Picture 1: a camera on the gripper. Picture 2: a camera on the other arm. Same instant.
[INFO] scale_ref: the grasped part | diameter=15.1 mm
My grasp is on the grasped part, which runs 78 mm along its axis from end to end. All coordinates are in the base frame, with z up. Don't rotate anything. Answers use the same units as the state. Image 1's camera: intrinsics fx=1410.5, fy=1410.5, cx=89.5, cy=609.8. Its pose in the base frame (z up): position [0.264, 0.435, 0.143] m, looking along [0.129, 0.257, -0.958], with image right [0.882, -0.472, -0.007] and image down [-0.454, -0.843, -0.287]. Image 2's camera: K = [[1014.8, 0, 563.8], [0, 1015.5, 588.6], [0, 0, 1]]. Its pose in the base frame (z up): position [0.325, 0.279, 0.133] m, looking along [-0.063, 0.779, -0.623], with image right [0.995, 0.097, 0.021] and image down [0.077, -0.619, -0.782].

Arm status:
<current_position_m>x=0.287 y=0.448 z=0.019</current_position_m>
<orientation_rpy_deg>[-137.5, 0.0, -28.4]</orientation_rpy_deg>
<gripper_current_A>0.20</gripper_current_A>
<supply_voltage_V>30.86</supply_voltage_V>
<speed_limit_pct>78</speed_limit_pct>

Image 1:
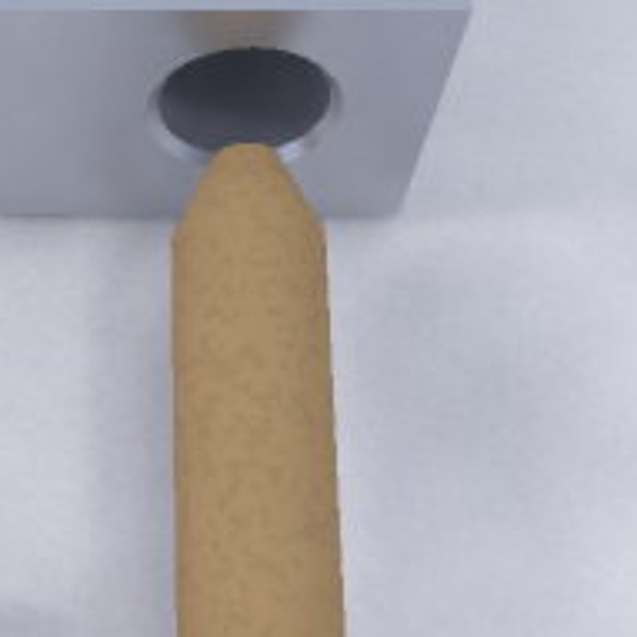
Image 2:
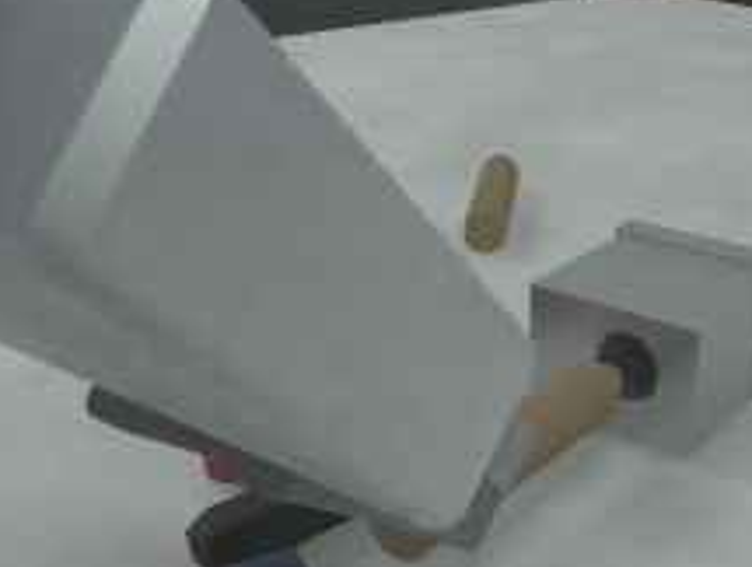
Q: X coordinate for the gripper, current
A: 0.287 m
